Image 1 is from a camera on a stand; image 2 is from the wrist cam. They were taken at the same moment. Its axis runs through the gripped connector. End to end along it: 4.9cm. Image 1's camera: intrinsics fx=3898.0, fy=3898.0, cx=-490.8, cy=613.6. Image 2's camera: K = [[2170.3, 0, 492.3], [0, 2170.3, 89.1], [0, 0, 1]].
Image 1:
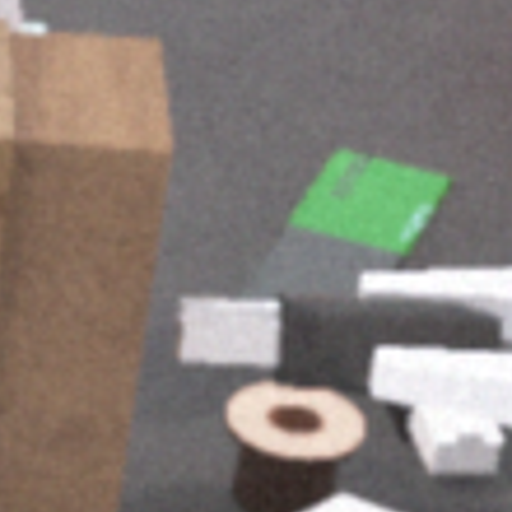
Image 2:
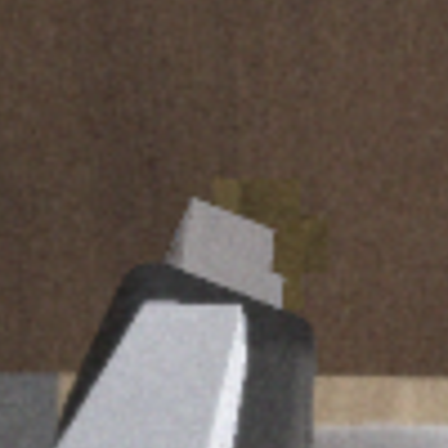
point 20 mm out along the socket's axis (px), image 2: (229, 384)
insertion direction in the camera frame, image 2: [0.01, -0.43, 0.90]
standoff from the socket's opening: 8.3 mm
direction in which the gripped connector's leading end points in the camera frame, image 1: [-0.99, -0.06, 0.12]

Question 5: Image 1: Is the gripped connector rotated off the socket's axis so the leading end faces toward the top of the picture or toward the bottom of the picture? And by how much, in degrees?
1 degree down
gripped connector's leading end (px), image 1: (179, 335)

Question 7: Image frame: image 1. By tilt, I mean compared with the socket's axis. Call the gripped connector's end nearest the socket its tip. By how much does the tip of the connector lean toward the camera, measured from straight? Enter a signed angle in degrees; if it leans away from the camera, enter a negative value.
-4°
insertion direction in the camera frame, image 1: [-1.00, -0.08, 0.04]
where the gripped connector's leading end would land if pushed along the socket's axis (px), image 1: (126, 331)
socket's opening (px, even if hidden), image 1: (128, 307)
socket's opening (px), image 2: (258, 244)
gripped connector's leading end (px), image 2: (203, 275)
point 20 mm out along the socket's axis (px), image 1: (256, 317)
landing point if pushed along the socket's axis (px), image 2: (216, 222)
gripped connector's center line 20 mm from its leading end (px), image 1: (308, 341)

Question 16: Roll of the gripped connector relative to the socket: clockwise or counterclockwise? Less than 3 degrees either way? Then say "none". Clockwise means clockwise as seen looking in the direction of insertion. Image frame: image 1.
clockwise
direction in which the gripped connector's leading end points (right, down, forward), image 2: [-0.05, -0.38, 0.92]

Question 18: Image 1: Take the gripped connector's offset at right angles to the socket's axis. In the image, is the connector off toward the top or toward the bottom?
Bottom

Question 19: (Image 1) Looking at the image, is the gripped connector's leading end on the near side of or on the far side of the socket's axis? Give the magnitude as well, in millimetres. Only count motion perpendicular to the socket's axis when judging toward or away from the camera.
0.0 mm
